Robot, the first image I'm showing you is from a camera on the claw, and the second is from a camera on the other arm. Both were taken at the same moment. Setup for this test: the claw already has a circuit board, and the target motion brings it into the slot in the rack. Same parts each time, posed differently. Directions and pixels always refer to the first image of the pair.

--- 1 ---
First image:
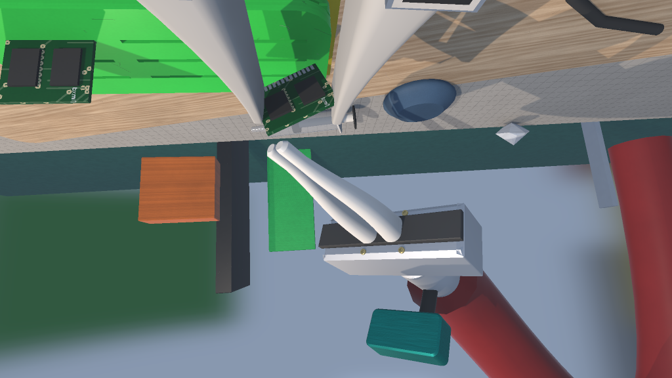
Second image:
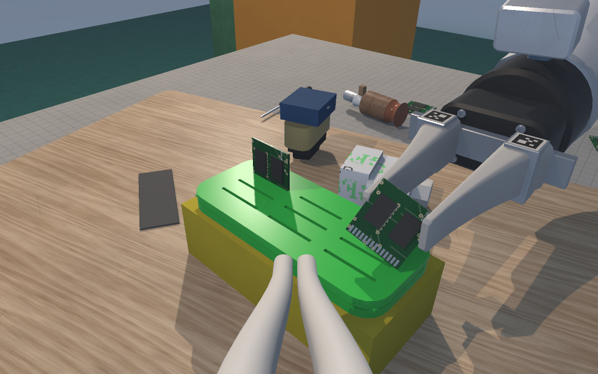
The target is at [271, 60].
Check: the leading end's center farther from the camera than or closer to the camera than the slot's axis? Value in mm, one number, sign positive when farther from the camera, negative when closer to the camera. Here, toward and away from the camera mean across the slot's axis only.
+2.9

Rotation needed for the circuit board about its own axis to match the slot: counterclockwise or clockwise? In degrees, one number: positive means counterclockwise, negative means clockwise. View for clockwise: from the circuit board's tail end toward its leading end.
-15

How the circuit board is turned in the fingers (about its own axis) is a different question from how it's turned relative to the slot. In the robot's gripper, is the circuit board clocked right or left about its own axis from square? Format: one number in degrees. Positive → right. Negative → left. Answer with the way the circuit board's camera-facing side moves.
-20

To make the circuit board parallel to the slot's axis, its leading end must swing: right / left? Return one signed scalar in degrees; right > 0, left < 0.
+12
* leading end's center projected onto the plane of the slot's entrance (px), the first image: [283, 64]

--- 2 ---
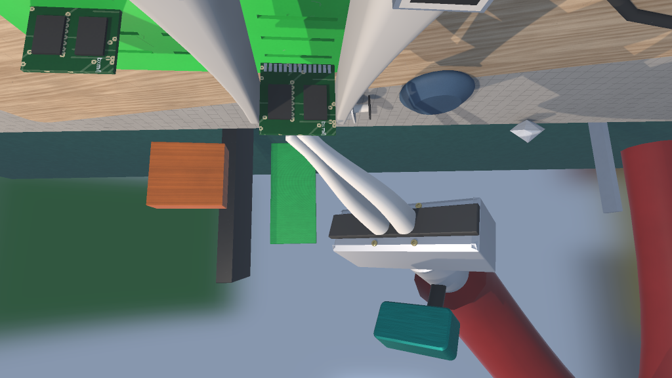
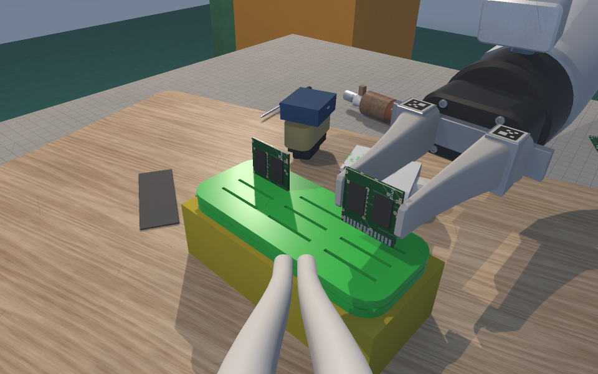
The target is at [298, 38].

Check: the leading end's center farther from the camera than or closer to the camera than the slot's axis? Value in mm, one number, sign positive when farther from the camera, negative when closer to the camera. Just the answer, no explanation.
0.0

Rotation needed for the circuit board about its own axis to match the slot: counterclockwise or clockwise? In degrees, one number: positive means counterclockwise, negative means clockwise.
0

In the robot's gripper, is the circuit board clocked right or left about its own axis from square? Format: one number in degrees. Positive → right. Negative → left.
0

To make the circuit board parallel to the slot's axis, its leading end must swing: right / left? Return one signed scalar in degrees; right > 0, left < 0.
0
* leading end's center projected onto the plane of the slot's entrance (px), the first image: [297, 38]

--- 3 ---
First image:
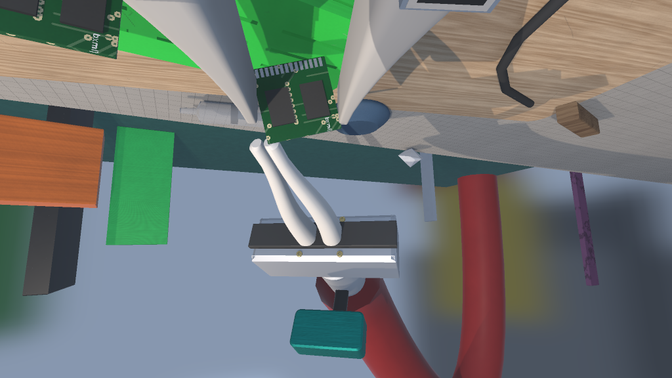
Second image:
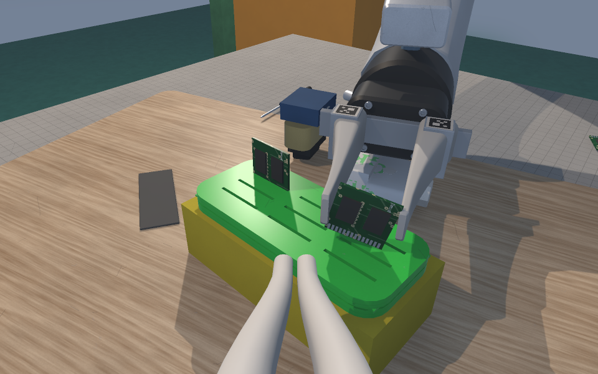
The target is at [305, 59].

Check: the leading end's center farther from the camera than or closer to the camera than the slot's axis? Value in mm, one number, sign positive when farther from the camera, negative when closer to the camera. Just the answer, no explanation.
-3.4

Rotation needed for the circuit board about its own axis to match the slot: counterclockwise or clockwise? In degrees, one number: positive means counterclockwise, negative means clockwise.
-25

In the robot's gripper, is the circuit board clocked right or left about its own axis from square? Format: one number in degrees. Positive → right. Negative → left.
+1

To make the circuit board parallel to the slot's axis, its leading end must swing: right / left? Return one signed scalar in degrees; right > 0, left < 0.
+13
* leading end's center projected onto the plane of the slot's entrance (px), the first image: [288, 53]

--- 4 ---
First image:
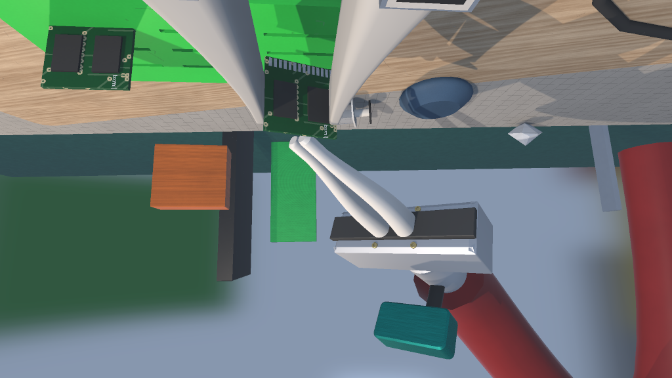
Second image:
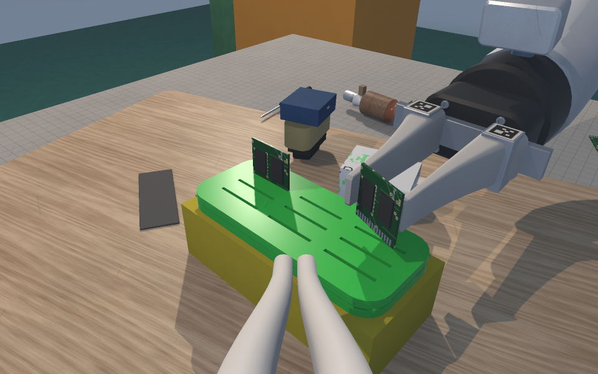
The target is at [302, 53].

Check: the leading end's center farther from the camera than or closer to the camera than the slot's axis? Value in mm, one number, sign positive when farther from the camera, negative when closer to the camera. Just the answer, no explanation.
-7.0

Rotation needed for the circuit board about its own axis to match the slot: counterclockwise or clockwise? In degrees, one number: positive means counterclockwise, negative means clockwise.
+19

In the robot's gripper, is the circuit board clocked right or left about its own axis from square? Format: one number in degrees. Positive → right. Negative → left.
+19

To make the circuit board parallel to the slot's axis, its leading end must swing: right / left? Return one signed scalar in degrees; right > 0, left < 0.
0
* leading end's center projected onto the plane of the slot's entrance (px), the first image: [301, 44]

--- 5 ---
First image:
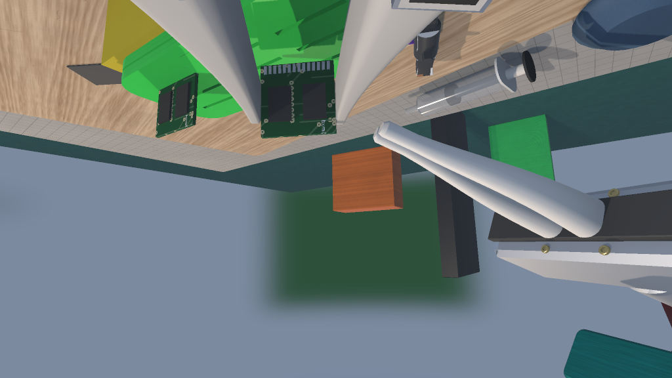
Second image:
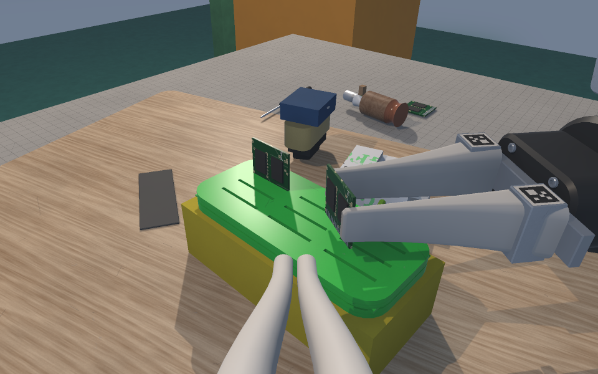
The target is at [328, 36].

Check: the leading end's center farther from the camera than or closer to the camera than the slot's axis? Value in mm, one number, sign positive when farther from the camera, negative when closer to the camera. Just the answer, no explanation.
+10.6

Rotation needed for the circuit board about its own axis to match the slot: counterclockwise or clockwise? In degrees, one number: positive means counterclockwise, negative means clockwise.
+28

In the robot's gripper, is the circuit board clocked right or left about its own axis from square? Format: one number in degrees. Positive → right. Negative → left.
-10

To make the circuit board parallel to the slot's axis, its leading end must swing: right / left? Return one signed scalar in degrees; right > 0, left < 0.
+1
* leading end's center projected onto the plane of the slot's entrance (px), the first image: [296, 52]

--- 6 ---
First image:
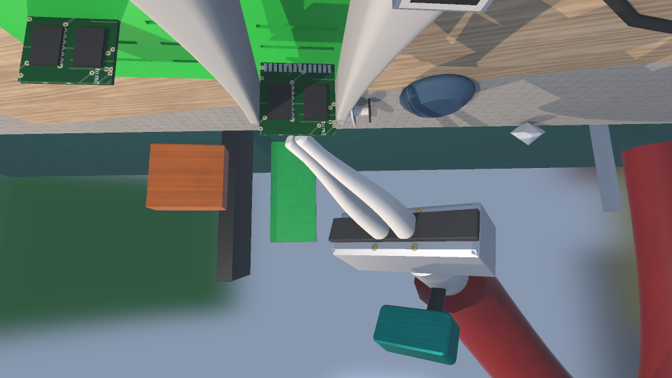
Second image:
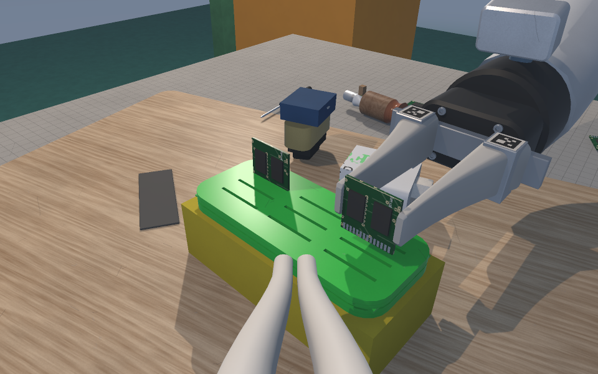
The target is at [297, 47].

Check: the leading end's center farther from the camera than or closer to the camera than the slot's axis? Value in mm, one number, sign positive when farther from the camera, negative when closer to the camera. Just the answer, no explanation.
0.0

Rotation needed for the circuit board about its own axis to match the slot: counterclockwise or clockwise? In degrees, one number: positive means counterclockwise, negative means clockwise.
0

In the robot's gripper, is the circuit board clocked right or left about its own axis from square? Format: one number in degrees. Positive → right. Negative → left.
0

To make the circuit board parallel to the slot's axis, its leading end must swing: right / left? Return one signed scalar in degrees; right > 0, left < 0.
0
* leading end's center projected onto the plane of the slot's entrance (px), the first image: [297, 47]
